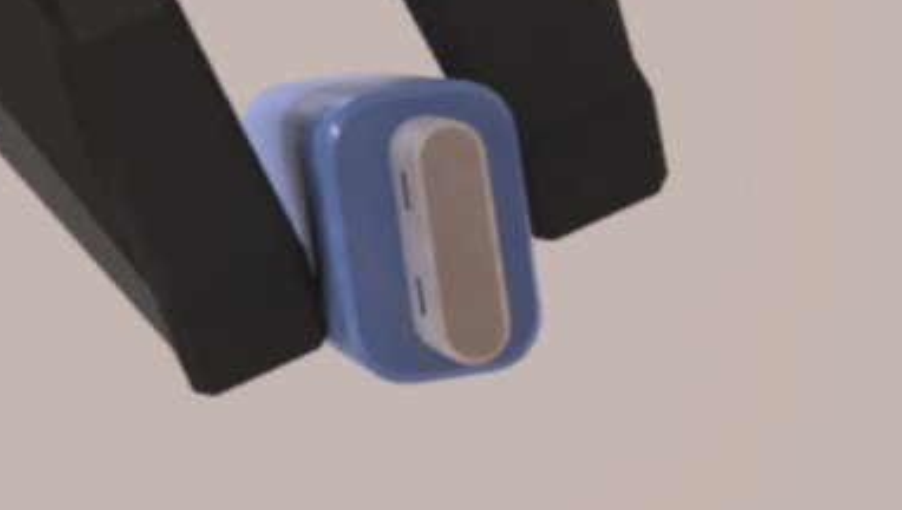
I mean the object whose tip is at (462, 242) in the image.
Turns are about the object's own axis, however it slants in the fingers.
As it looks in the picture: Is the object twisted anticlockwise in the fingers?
No
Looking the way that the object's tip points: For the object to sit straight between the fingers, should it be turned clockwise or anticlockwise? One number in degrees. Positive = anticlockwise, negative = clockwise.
-16.0
